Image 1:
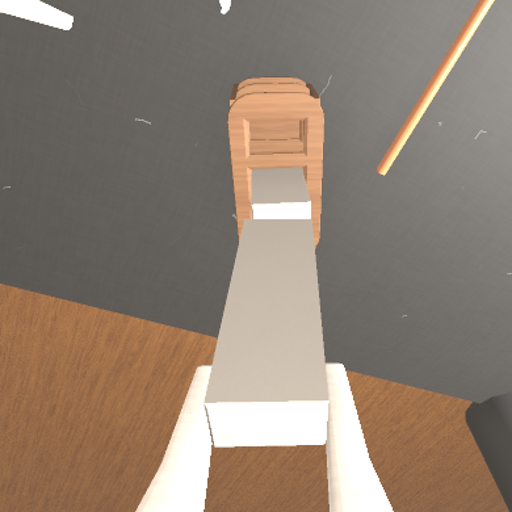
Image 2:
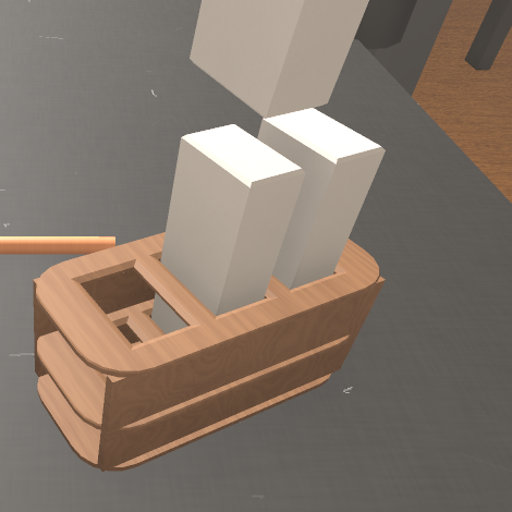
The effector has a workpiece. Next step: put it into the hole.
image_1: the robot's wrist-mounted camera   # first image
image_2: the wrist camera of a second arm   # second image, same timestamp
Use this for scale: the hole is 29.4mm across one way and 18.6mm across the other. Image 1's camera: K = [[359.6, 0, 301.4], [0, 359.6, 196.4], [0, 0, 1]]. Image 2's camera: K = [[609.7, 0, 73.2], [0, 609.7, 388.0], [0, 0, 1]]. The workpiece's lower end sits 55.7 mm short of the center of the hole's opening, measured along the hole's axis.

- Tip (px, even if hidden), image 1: (278, 235)
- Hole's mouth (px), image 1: (276, 138)
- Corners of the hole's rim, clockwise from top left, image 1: (247, 121), (303, 120), (303, 153), (249, 155)
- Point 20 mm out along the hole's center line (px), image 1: (278, 151)
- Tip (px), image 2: (255, 84)
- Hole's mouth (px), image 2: (133, 301)
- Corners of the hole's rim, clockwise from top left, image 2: (79, 280), (134, 264), (191, 322), (133, 343)
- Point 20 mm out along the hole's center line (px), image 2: (141, 240)
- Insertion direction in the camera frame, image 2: [-0.03, 0.67, 0.74]
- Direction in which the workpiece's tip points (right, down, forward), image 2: [-0.07, 0.61, 0.79]
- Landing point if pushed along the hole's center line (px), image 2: (207, 282)
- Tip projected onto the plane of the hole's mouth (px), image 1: (273, 178)

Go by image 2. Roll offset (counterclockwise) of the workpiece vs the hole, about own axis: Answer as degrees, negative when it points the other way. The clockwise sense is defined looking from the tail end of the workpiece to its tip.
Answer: 0

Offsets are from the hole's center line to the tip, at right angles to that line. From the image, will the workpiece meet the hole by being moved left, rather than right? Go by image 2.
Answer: Yes

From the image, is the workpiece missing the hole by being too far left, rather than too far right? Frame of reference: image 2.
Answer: No

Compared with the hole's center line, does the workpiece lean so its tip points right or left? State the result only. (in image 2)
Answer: Left

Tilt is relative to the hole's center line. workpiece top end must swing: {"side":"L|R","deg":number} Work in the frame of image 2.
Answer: {"side":"L","deg":3}

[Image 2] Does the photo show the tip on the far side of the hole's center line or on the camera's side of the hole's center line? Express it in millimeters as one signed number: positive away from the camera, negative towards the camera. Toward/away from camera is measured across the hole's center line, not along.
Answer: 14.0

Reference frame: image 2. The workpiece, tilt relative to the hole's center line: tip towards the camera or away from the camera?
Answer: Away

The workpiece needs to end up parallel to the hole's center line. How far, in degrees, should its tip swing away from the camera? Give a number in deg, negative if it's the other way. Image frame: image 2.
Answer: -4

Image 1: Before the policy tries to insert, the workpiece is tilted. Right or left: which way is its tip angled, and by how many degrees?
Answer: Right, 5 degrees

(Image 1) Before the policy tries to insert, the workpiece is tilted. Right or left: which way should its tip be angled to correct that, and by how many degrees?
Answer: Left, 5 degrees
